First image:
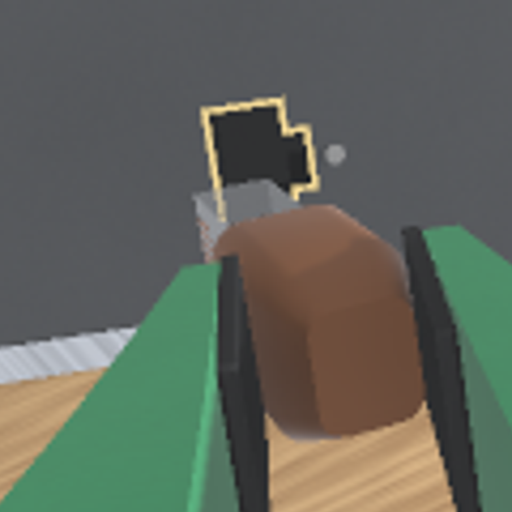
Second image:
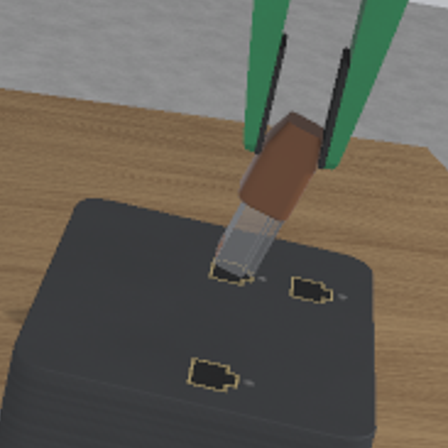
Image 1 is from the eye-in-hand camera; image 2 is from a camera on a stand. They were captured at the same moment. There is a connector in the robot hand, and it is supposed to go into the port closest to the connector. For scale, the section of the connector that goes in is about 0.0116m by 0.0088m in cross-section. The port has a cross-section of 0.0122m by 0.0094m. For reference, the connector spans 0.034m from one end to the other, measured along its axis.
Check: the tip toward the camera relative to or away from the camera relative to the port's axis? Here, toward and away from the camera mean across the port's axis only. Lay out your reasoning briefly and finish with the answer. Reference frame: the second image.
The second image: tip at [229, 261], port at [208, 374]
The first image: tip at [240, 248], port at [252, 166]
Let g be the gap along the axis, d the offset away from the second image's camera, and s the offset to the right in the second image
s ≈ -1.3 mm
In the second image it looks 23.7 mm out along the axis: 0.91 g + 0.41 d = 23.7
In the first image it looks 7.2 mm out along the axis: 0.24 g - 0.96 d - 0.11 s = 7.2
Solving: g = 26.4 mm, d = -0.8 mm
Answer: toward
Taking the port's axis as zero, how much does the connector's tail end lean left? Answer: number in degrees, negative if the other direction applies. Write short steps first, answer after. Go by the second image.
Tip at [229, 261]
30 mm back along its center line: [297, 141]
If it were straight, that would be at [260, 128]
The difference has a component of 38.3 px right
At about 4.88 px/mm, that's 38.3 / 4.88 = 7.8 mm
Its tail end leans asin(7.8 / 30) = 15° that way, so its tip points left
Answer: -15
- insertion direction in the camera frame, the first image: [-0.08, -0.24, 0.97]
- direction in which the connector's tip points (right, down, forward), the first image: [-0.34, -0.20, 0.92]
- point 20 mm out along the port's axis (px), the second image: [229, 289]
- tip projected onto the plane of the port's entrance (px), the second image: [202, 374]
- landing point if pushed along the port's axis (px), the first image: [240, 174]
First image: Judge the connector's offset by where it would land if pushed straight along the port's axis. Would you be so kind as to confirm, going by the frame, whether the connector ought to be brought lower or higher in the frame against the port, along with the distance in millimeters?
Higher, 0.9 mm
